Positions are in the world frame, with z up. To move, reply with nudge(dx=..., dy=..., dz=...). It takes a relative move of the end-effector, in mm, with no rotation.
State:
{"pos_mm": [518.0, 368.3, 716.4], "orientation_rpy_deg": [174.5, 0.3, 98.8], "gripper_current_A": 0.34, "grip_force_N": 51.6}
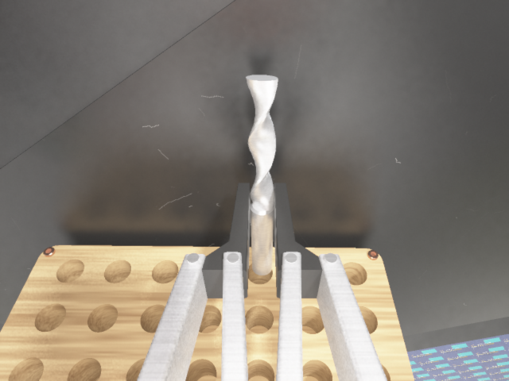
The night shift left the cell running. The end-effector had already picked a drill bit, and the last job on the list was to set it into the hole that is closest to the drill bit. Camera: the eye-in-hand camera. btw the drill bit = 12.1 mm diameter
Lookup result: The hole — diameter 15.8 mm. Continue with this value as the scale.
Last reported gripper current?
0.34 A

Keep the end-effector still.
nudge(dx=0.0, dy=0.0, dz=0.0)
